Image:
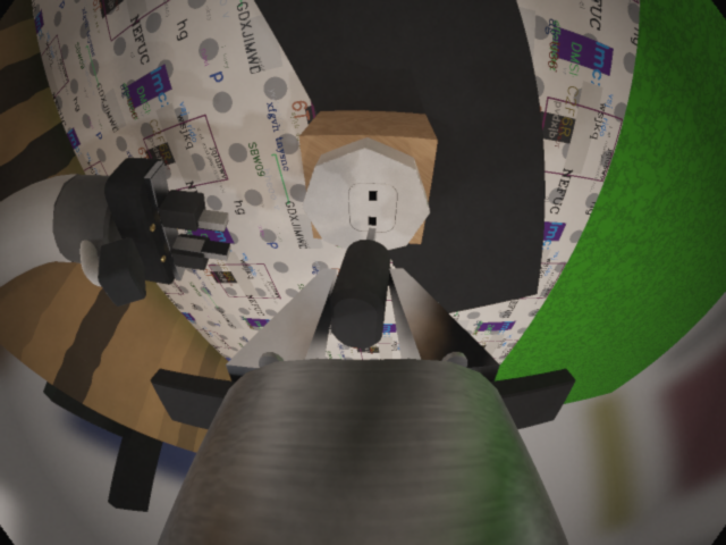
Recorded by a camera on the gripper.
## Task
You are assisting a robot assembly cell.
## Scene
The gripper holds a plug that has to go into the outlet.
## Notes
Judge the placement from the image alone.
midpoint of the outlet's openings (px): (372, 208)
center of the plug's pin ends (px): (371, 249)
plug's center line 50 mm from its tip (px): (358, 311)
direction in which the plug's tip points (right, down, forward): [0.14, -0.61, 0.78]
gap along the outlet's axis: 46.8 mm
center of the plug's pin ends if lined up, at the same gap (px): (368, 253)
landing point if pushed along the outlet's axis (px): (375, 204)
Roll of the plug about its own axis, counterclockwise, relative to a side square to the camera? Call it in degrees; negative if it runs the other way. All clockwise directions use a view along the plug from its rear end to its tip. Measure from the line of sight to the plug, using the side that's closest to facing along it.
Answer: 8
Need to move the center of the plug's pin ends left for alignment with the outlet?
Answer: yes
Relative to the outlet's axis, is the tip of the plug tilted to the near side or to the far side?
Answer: far side
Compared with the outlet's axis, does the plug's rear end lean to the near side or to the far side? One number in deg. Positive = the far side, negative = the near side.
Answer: -9
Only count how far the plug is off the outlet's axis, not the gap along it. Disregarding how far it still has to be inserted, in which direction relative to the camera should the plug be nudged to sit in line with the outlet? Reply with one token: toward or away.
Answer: away
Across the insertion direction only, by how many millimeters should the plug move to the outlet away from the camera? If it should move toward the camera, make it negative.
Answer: +4.1 mm
